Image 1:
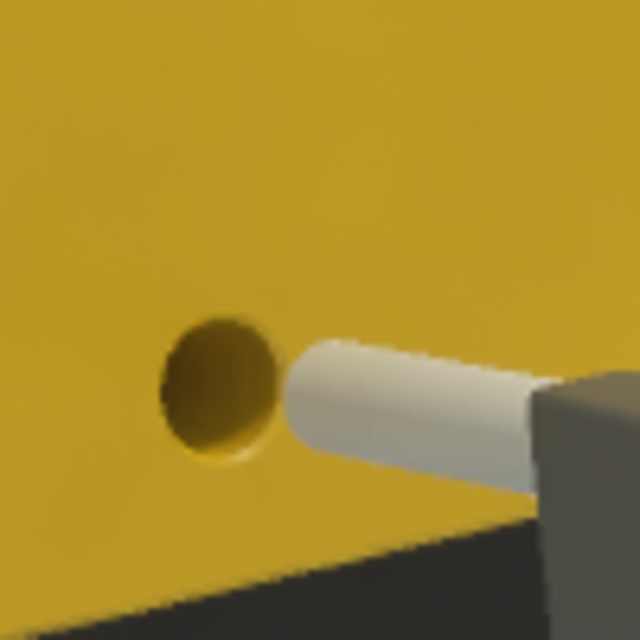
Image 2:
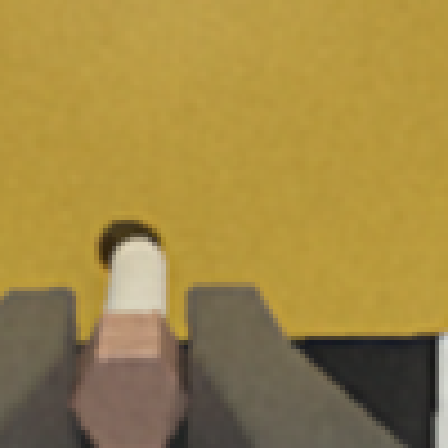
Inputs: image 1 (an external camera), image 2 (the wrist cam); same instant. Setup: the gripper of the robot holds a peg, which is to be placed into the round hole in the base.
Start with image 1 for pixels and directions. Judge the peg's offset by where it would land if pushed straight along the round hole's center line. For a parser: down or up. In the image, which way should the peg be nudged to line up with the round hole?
down
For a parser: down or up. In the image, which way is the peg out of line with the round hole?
up
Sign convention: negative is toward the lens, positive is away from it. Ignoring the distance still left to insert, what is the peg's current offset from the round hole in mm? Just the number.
1.3
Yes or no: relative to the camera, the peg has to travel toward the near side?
Yes
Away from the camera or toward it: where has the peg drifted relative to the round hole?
Away from it
